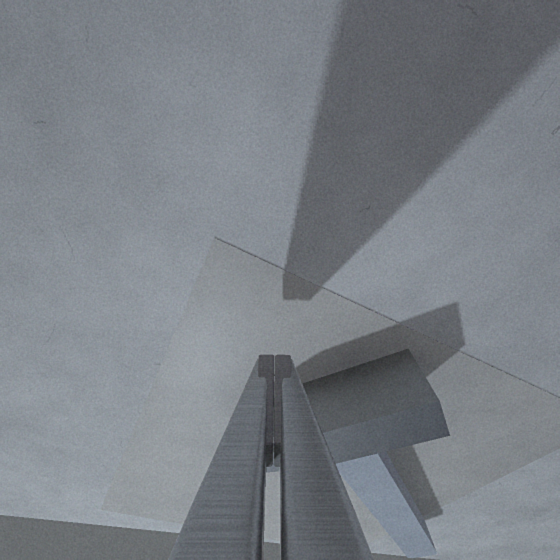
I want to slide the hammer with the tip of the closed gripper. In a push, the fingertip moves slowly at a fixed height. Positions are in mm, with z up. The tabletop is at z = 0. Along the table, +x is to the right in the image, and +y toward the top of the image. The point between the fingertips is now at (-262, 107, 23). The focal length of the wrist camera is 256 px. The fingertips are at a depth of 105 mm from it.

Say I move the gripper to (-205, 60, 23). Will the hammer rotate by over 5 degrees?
Yes

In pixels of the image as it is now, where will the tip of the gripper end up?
(389, 428)

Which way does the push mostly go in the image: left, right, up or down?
right

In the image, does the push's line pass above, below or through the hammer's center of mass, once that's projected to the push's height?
Above it
